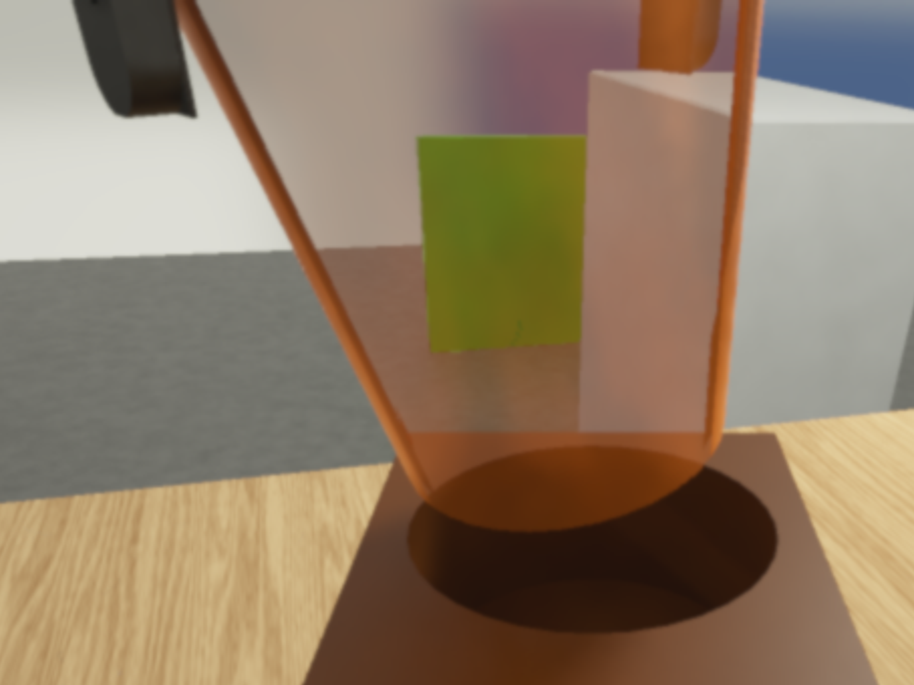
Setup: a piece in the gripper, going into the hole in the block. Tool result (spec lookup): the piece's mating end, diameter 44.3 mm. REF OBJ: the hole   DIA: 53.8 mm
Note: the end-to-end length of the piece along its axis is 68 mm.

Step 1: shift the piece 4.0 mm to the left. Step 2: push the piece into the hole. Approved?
Not yet. That move goes the wrong way. Tilt the piece's back end 8° to the right and 8° further from the camera, pivoting on its tip. Move the piece 4.0 mm to the right. Then guide it straight in.
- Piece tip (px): (563,429)
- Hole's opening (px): (592,523)
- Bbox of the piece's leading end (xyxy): [407, 350, 724, 530]
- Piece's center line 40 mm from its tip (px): (503,118)
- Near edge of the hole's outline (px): (596,633)
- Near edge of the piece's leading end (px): (565,528)
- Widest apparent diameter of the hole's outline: 371 px
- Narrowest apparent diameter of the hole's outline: 187 px
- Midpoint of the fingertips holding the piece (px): (464,88)
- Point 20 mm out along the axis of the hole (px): (592,394)
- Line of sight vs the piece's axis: 58°

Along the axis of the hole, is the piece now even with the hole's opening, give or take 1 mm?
No
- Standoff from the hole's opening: 14.3 mm
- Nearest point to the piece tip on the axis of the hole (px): (592,433)
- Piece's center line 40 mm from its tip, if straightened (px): (557,104)
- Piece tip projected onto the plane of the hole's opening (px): (565,519)
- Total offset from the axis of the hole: 4.2 mm
